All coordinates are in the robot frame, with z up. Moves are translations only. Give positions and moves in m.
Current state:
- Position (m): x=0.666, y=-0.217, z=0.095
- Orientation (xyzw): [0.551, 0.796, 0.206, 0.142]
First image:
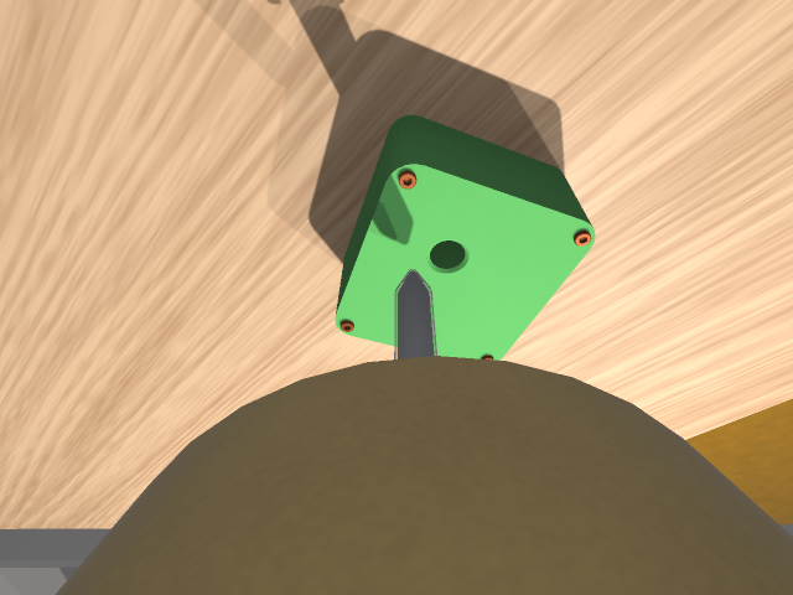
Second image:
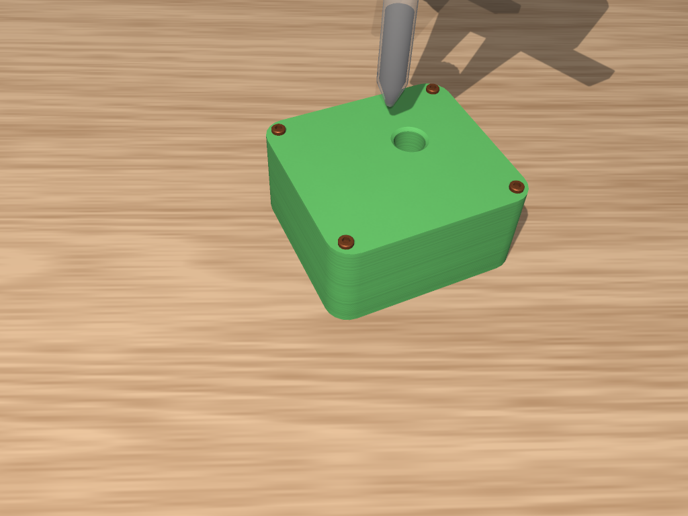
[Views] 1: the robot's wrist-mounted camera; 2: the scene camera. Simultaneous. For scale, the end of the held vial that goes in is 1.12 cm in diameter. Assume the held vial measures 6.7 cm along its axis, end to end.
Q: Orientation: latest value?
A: [0.551, 0.796, 0.206, 0.142]
